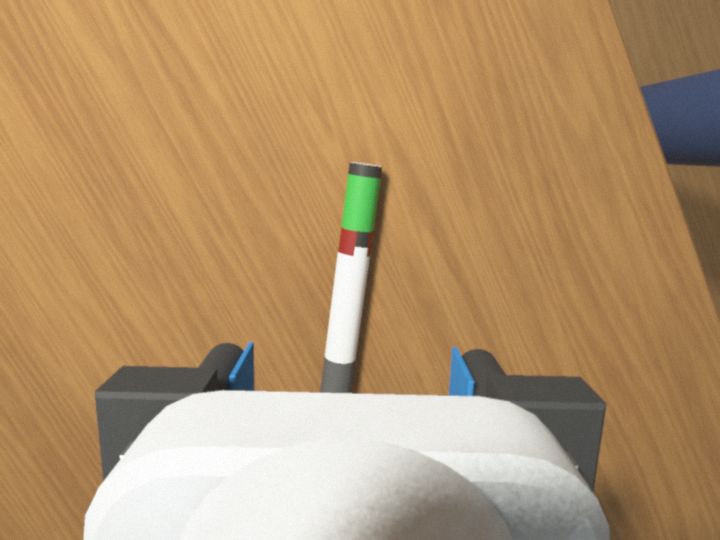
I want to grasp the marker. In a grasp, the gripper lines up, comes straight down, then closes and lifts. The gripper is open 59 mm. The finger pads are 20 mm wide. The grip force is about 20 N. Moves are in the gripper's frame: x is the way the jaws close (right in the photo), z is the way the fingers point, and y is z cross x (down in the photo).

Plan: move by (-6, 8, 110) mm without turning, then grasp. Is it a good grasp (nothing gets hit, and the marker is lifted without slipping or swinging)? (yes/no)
yes
